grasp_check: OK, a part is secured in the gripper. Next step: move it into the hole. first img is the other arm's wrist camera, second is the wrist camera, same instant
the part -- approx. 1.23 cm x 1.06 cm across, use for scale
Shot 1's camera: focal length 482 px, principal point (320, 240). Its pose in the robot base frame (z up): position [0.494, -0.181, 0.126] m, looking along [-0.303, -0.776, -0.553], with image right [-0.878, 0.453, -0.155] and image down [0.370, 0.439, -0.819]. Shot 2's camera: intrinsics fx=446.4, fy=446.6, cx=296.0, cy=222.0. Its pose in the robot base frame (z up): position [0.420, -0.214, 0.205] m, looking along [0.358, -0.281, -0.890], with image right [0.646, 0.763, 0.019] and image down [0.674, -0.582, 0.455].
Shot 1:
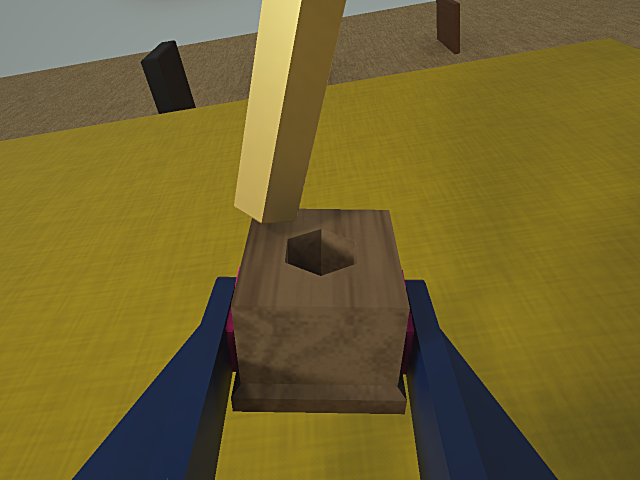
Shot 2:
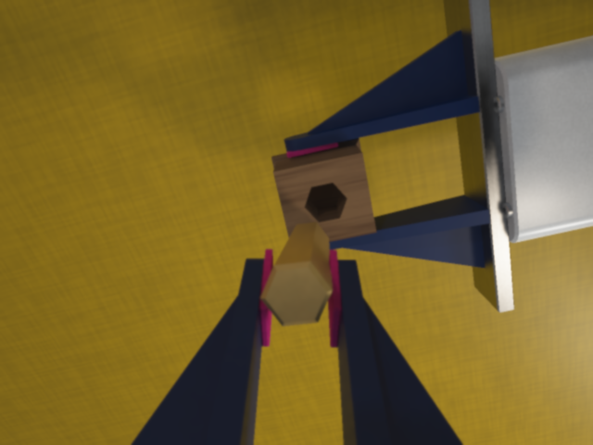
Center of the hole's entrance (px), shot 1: (321, 250)
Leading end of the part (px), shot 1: (267, 208)
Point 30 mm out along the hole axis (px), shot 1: (323, 63)
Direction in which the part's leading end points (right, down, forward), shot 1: [-0.22, 0.81, 0.55]
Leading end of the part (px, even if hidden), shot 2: (308, 240)
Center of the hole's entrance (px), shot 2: (325, 202)
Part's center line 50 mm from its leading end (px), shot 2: (299, 277)
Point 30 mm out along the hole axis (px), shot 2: (331, 235)
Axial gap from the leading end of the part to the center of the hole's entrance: 3.7 mm
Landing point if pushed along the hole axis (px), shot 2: (308, 236)
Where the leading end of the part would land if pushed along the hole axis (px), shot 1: (268, 226)
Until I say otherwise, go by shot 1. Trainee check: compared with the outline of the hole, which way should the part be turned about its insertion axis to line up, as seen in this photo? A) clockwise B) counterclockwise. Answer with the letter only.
B
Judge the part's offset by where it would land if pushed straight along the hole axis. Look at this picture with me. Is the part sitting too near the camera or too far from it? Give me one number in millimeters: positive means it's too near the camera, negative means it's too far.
-8.0 mm
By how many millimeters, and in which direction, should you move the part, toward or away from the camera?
8.0 mm toward the camera
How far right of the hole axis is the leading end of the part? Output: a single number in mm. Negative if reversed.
-8.9
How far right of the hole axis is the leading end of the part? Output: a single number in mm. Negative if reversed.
-8.9
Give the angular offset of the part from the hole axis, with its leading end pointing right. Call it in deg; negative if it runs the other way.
-12
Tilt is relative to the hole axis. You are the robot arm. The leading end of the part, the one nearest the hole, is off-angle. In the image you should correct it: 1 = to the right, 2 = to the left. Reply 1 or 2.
1
